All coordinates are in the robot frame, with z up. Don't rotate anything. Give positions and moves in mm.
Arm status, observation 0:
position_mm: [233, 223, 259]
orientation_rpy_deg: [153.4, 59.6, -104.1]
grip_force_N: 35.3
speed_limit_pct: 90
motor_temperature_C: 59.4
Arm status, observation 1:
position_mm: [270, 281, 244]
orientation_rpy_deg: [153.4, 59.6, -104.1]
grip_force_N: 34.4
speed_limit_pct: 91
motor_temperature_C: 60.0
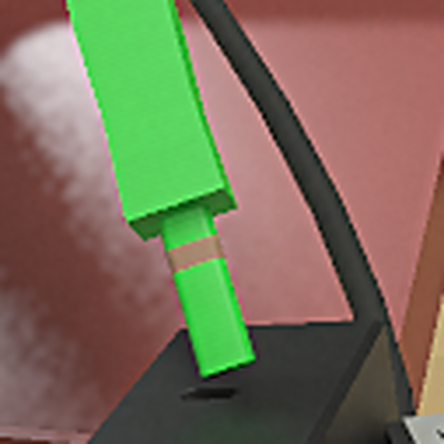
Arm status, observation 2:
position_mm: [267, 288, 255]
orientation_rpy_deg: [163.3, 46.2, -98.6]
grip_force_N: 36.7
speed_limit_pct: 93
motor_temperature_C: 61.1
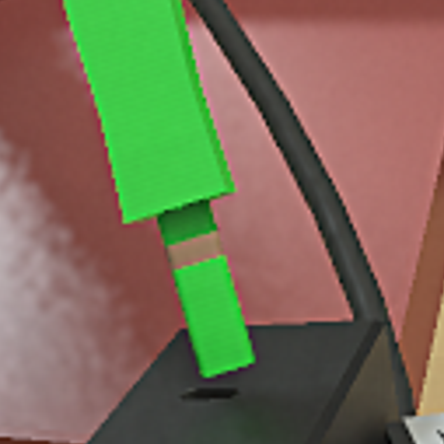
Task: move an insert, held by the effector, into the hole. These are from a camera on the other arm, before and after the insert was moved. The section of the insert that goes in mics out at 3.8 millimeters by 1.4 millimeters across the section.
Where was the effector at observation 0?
[233, 223, 259]
